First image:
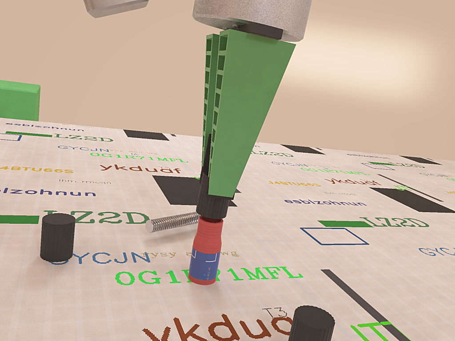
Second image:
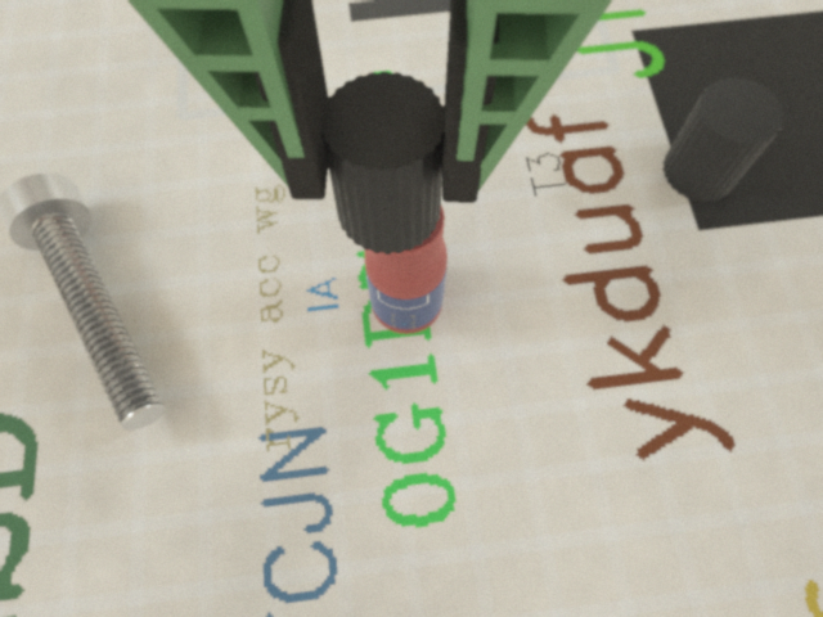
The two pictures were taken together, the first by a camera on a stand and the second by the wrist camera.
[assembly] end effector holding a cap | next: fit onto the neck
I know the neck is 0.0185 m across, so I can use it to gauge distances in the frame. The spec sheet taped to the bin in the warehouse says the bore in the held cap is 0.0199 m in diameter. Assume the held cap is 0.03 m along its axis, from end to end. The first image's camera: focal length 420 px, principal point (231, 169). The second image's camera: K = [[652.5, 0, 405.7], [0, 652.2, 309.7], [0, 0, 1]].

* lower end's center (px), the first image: (211, 213)
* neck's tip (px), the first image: (211, 218)
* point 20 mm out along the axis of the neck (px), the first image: (215, 193)
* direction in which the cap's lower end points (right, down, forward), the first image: [-0.20, 0.96, 0.22]
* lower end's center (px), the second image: (388, 209)
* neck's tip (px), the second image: (404, 216)
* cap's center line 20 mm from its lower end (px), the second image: (385, 153)
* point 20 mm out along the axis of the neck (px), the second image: (403, 166)
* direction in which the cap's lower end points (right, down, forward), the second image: [0.01, 0.42, 0.91]
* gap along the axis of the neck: 3 mm
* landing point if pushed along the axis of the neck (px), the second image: (389, 216)
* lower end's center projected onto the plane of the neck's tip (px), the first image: (210, 217)
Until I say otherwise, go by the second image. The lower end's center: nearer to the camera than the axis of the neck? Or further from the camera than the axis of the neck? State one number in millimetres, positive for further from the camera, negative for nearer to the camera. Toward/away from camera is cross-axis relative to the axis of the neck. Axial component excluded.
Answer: 0
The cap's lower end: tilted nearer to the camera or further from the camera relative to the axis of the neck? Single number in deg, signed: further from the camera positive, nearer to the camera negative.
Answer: -2
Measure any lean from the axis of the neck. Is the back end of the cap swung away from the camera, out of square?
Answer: Yes
